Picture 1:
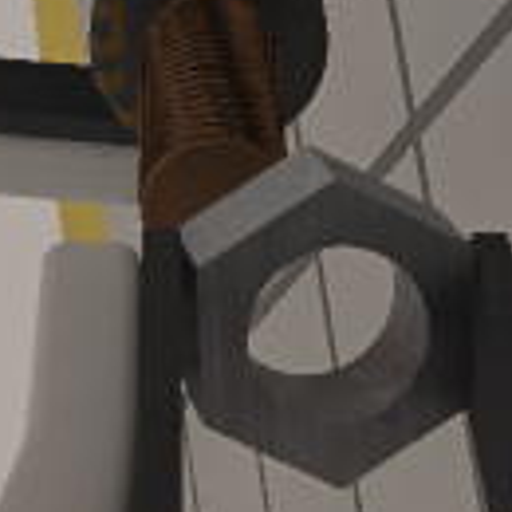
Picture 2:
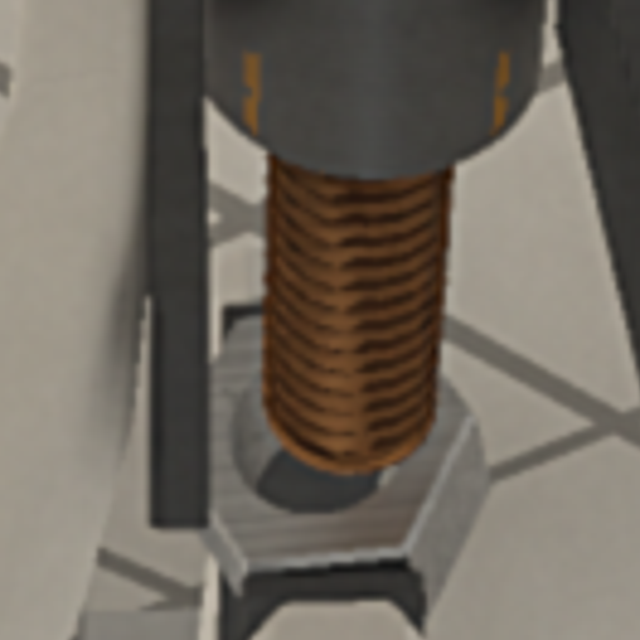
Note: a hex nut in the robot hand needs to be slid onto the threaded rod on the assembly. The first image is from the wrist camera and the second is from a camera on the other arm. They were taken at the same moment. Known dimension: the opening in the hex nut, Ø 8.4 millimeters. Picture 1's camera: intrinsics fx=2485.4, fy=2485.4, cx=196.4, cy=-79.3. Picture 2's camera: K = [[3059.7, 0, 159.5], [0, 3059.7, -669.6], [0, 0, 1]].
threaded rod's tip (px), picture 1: (215, 208)
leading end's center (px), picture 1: (309, 291)
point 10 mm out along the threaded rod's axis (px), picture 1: (218, 302)
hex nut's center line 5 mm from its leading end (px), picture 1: (330, 323)
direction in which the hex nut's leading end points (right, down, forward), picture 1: [-0.15, -0.15, 0.98]
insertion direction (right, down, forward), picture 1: [-0.01, -0.33, 0.94]
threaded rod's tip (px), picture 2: (348, 403)
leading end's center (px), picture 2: (318, 430)
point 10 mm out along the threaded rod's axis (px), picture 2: (341, 548)
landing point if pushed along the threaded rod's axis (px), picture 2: (322, 323)
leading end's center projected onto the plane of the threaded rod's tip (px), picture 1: (301, 223)
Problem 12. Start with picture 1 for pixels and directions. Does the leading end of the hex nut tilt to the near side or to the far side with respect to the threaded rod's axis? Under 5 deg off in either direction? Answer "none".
far side
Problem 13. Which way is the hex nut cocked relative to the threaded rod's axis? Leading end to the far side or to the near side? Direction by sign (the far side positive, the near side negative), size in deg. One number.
10
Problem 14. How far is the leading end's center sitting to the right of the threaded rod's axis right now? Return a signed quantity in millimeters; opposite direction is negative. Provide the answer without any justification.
4.3
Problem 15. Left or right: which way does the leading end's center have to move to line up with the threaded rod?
left
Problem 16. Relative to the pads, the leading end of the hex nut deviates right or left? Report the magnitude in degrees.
left, 8 deg
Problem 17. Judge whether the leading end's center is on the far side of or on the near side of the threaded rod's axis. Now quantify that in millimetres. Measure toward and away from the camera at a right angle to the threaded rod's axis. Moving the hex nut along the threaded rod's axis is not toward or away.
far side, 1.2 mm
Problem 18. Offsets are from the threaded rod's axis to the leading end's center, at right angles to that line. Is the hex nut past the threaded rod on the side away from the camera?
Yes
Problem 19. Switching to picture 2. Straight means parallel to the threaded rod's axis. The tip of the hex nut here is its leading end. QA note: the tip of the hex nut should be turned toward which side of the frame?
Right
